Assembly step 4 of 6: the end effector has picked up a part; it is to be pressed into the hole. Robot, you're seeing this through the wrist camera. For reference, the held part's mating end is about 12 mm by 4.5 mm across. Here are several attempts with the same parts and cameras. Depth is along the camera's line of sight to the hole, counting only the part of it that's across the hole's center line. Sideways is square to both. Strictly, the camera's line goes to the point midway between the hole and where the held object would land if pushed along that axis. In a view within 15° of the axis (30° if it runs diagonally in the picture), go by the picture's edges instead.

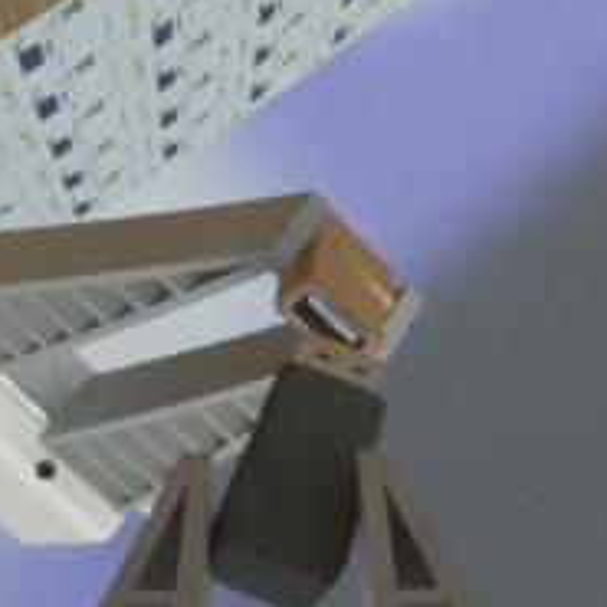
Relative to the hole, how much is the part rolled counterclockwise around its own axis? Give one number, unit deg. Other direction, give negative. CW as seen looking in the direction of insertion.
26

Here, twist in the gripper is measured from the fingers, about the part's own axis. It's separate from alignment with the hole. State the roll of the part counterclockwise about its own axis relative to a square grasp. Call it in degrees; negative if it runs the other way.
-21

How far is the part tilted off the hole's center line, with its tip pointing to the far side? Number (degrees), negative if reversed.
1

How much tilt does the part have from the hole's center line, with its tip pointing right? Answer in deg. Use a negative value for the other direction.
7

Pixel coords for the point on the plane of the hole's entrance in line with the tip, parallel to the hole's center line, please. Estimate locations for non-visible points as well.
(342, 339)

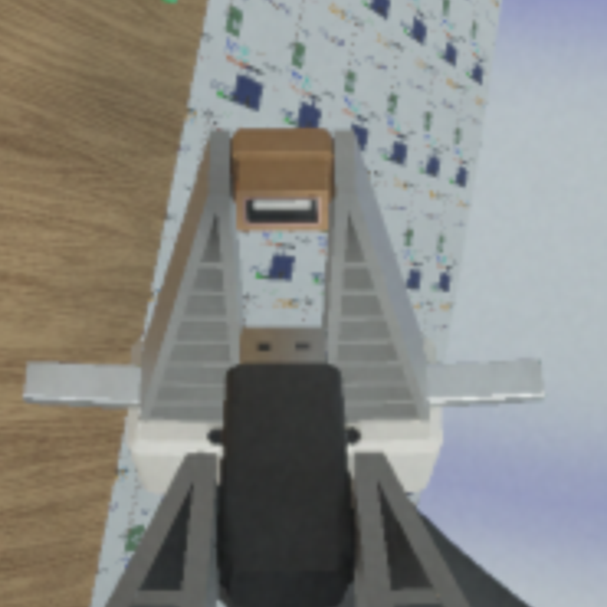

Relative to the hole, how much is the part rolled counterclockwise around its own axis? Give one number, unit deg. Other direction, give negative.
0

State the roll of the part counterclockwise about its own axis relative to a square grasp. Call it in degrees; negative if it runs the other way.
0

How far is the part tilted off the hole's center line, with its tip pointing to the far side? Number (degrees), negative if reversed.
0

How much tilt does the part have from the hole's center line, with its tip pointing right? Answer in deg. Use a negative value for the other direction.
0

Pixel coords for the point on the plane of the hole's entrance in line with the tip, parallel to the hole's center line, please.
(282, 210)

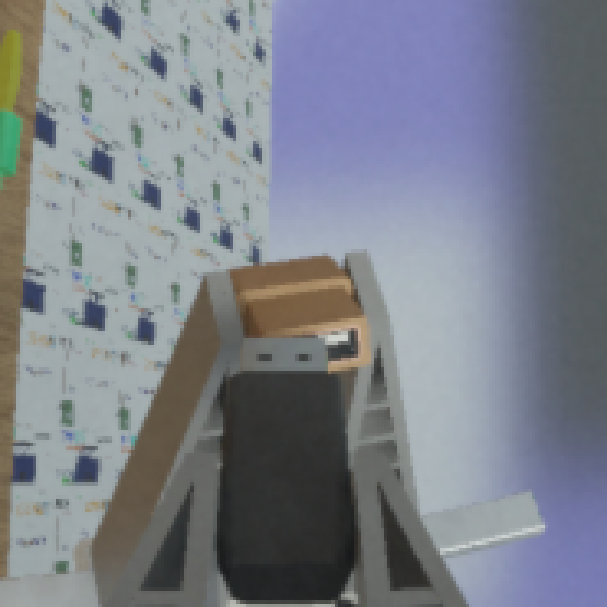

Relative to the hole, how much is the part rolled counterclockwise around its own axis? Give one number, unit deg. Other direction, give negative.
-3

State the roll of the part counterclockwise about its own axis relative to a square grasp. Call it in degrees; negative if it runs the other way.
0

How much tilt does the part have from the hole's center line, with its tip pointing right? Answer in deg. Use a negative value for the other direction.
14

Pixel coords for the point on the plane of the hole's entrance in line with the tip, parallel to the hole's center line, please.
(281, 346)

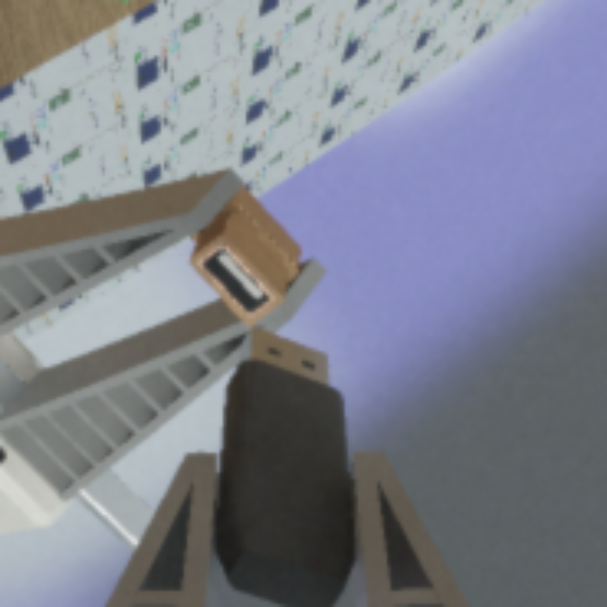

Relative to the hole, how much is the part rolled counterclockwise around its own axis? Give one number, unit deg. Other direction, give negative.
24

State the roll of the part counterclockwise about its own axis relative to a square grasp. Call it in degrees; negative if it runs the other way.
-25

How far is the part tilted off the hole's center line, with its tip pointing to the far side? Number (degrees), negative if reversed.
-4

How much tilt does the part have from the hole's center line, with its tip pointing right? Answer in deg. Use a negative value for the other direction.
-5

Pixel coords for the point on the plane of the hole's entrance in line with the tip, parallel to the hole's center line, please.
(297, 273)

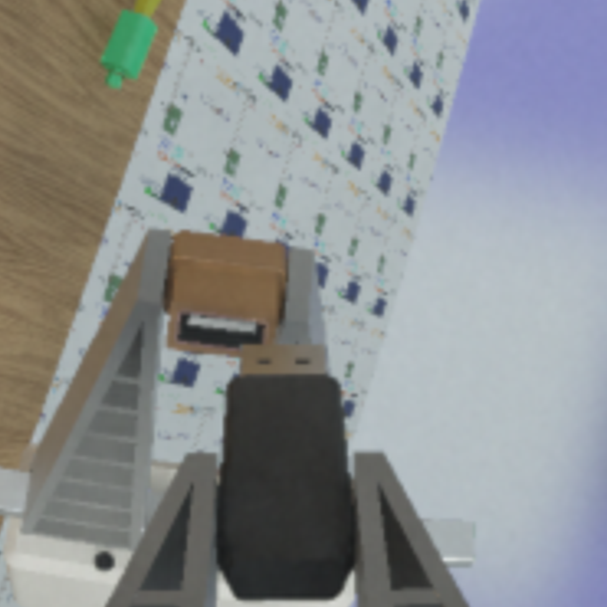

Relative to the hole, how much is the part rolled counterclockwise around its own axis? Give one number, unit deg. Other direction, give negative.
8

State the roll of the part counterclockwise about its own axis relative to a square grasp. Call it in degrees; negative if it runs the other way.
0

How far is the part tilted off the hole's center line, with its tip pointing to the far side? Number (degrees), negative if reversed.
0

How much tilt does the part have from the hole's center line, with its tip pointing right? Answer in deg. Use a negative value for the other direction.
0

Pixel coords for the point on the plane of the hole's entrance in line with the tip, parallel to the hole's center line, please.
(283, 343)

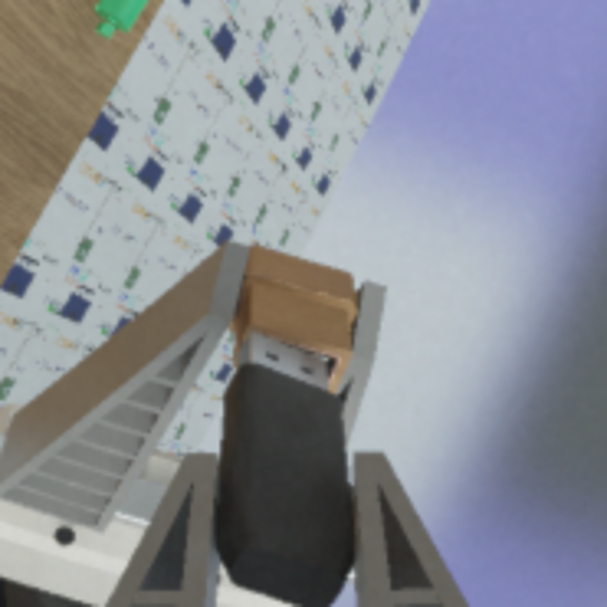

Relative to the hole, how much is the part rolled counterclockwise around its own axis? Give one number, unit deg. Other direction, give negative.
-7

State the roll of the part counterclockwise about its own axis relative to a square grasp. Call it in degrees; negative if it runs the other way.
-26

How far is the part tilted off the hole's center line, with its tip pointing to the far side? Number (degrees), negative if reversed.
2

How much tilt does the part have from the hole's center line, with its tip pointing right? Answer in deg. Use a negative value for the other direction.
0

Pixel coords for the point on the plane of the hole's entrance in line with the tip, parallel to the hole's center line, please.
(282, 356)

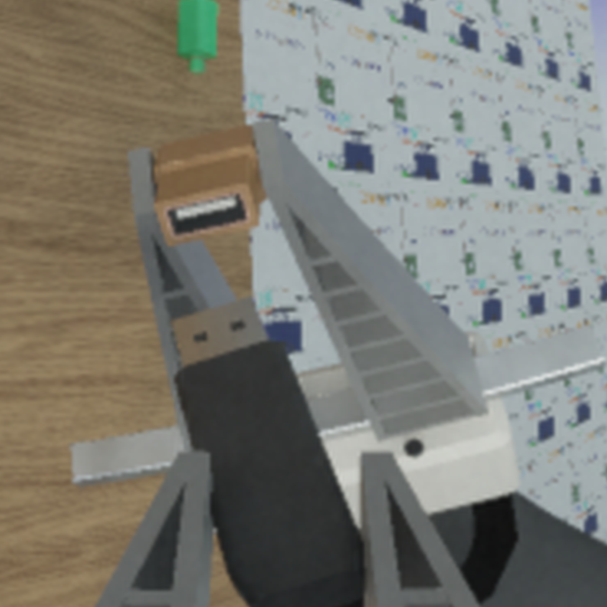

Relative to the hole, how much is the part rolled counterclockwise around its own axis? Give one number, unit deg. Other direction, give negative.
0

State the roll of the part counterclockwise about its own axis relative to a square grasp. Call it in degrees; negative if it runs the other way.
14

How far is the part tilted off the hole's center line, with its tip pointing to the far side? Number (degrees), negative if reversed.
-8

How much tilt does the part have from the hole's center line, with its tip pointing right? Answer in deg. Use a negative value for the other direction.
-14

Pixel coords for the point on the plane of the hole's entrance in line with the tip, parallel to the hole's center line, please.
(224, 230)
